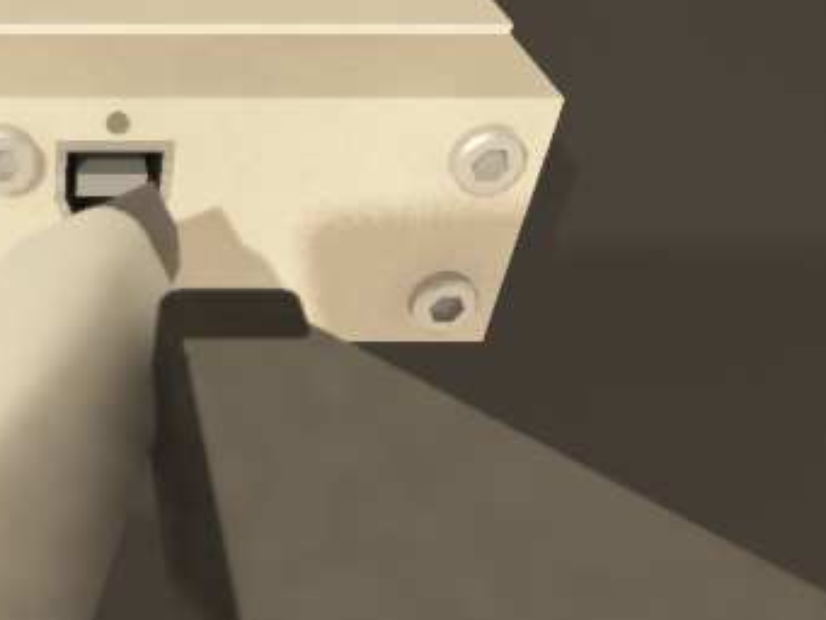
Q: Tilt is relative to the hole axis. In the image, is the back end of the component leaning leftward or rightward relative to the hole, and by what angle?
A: Leftward, 14°
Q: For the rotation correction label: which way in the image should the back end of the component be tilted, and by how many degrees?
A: Right, 14°
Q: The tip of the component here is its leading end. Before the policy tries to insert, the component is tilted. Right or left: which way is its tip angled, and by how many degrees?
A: Right, 14 degrees
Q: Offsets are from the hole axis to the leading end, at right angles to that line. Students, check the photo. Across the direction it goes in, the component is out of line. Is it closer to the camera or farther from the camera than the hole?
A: Closer
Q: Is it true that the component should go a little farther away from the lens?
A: Yes
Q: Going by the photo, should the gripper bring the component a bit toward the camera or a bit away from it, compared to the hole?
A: A bit away from the camera, 3 mm.
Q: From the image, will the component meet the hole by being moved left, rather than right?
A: Yes
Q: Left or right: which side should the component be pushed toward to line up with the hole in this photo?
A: left
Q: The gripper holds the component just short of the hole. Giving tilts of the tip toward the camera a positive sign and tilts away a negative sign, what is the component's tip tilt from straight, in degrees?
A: -14°
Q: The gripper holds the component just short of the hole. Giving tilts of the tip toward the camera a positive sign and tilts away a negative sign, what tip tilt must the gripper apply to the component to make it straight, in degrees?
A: +14°
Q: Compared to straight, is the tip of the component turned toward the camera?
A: No
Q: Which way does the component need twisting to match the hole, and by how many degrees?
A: Clockwise, 32°
